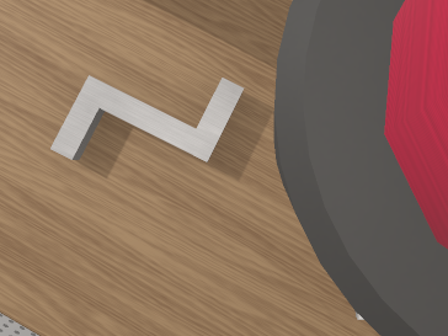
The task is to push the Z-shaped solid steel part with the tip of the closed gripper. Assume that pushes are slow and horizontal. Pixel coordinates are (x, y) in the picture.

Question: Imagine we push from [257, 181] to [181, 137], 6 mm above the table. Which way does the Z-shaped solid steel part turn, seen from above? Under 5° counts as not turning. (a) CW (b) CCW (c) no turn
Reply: c
